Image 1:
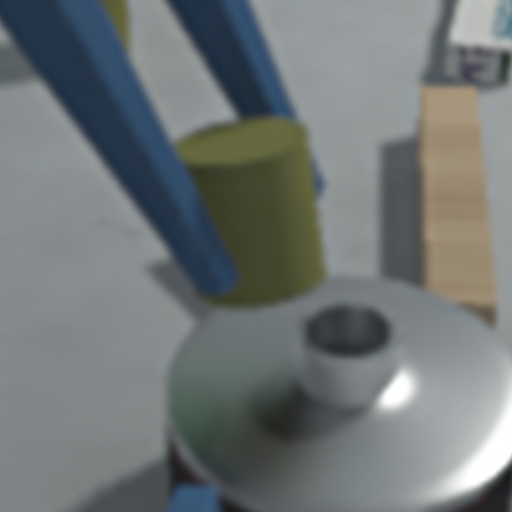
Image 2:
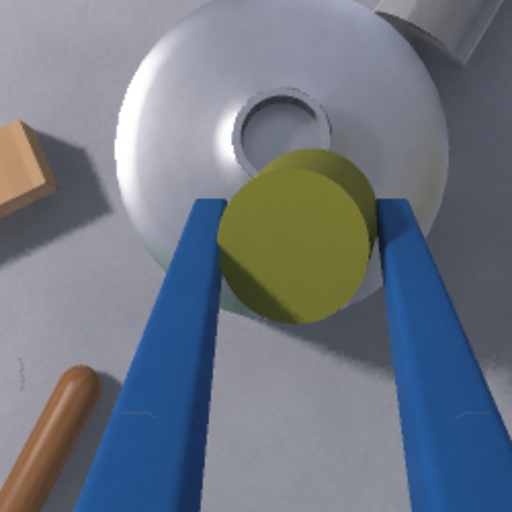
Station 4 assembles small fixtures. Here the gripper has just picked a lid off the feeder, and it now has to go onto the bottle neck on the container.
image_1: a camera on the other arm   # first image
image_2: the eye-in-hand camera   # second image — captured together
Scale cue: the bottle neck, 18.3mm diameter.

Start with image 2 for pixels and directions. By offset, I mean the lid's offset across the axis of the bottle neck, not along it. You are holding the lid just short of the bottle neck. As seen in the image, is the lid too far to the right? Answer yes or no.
Yes

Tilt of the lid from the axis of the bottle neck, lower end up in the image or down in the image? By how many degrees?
14° up

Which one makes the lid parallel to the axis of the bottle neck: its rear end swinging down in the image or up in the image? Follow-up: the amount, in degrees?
14° up

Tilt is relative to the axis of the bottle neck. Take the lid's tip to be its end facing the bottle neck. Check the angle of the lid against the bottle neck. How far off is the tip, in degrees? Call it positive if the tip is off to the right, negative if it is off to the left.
+8°

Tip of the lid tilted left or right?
Right

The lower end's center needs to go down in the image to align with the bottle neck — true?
No
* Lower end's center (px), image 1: (260, 281)
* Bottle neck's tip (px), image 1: (349, 330)
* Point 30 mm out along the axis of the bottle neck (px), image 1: (356, 185)
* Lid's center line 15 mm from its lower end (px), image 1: (248, 199)
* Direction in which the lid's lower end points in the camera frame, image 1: [0.12, 0.94, 0.33]
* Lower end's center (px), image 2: (312, 215)
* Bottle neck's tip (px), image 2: (281, 136)
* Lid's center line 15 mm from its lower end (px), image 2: (301, 232)
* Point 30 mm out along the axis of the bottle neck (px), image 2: (280, 109)
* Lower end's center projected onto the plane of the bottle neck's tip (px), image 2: (311, 219)
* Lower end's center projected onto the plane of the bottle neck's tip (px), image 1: (260, 320)

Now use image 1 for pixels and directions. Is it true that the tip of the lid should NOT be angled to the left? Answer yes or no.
no

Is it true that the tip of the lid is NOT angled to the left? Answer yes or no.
yes
